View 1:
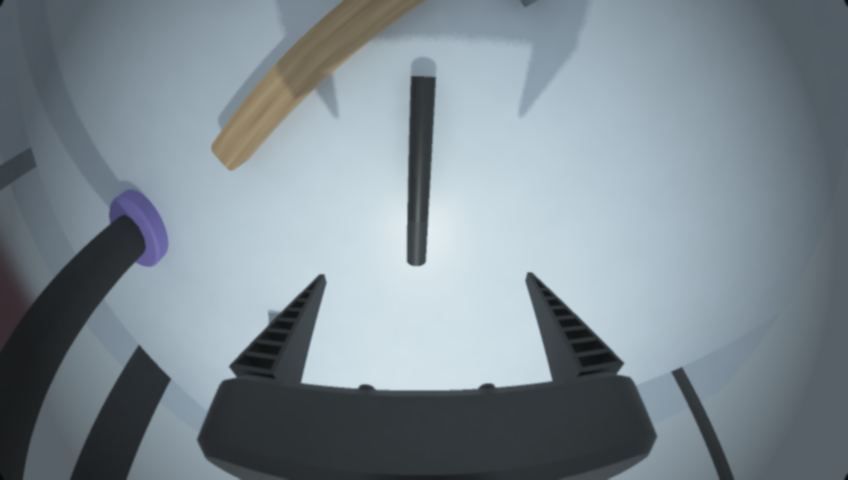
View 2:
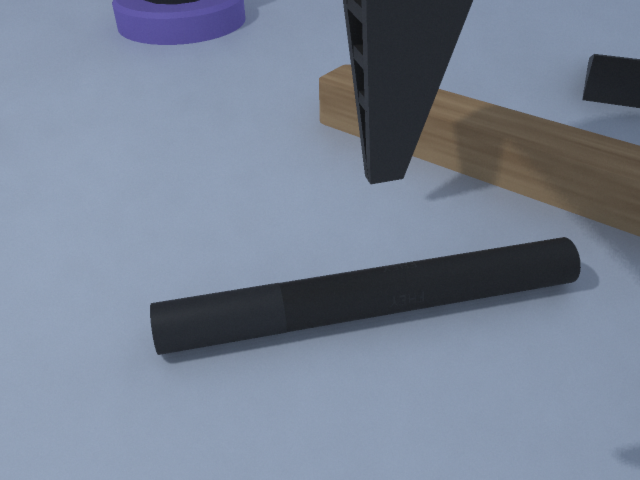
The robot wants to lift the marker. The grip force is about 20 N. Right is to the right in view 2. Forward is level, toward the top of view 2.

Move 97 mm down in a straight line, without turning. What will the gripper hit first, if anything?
The table
